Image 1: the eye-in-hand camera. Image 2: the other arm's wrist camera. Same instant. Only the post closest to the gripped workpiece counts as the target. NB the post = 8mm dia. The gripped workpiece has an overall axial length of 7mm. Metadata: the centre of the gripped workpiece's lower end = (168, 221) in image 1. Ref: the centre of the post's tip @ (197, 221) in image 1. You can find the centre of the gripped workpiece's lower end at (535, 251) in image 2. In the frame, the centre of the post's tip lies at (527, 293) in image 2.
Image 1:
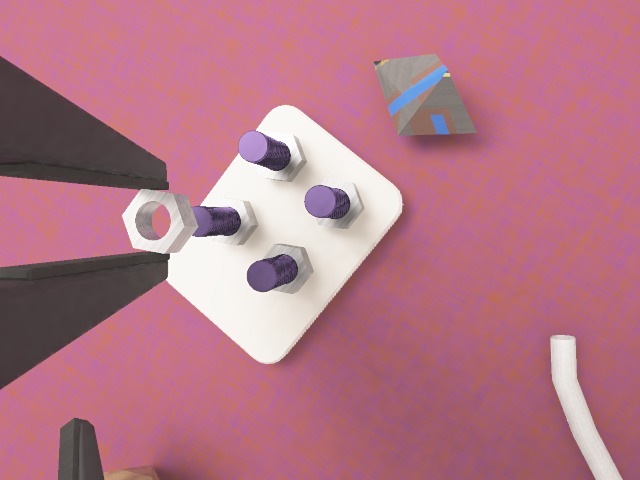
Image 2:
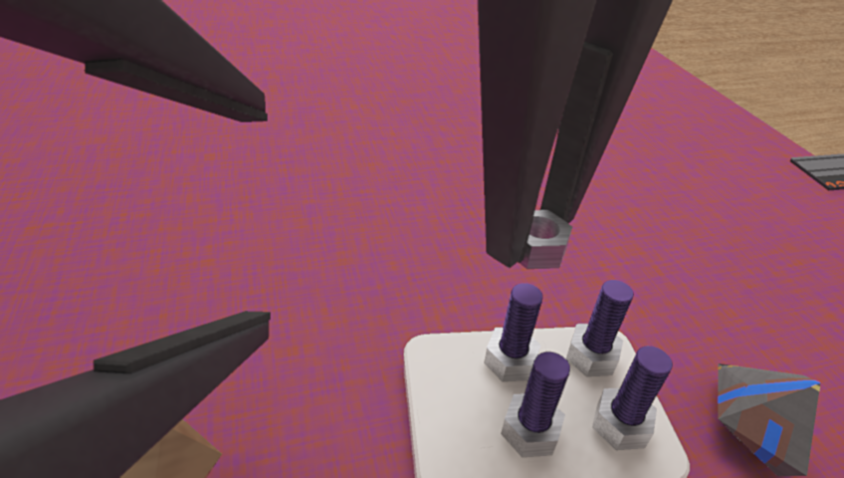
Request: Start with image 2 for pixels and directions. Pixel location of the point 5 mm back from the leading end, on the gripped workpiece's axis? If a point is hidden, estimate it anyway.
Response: (539, 233)

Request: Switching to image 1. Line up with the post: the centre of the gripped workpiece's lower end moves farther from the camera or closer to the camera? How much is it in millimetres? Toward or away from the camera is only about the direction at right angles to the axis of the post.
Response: 1 mm closer

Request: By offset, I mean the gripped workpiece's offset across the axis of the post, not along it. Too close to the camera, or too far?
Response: Too far.

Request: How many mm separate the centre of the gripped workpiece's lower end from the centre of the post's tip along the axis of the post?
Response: 13 mm

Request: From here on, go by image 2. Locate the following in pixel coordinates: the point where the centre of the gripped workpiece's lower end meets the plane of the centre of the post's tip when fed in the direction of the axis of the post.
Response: (525, 291)

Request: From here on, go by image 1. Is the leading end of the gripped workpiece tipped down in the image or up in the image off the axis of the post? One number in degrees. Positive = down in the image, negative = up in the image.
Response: 1

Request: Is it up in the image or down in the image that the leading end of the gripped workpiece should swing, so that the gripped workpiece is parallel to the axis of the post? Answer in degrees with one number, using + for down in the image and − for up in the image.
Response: -1

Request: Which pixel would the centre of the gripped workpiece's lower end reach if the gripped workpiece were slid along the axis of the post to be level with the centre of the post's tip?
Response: (194, 221)

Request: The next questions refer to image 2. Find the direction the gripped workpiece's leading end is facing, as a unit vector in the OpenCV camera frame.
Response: [-0.05, 0.79, 0.61]

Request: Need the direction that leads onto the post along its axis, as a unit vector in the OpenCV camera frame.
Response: [-0.06, 0.77, 0.64]

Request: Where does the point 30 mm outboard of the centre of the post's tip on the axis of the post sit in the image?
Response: (553, 191)

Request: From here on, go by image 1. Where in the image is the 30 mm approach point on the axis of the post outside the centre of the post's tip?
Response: (130, 222)
